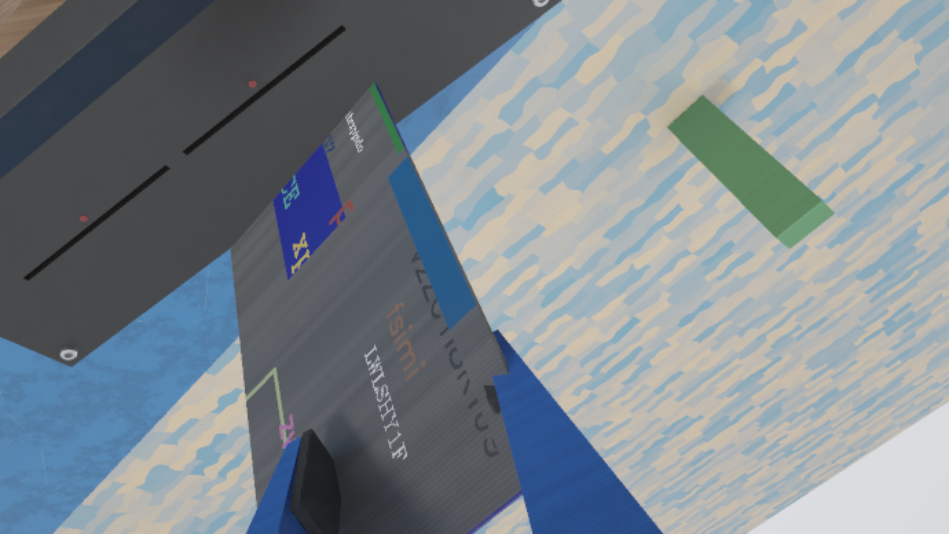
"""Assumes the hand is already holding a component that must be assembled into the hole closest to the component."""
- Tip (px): (299, 170)
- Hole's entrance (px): (262, 92)
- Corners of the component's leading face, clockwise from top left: (369, 87), (373, 88), (236, 246), (233, 245)
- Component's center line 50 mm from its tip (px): (345, 353)
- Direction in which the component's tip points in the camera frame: [-0.27, -0.57, 0.78]
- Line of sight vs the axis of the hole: 32°
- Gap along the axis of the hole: 33.0 mm
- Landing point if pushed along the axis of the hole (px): (281, 92)

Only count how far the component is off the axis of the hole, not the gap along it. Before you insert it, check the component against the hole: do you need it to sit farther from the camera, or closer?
Closer

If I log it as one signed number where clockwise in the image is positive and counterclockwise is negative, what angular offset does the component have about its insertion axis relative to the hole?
-13°

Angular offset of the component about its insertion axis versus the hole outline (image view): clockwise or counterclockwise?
counterclockwise

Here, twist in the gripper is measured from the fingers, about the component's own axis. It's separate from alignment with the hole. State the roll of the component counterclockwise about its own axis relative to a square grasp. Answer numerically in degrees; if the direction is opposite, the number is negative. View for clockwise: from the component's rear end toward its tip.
22

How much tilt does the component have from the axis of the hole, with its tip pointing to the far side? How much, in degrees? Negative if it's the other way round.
0

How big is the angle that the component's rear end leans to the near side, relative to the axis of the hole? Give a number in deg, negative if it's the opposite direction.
0
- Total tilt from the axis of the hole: 1°
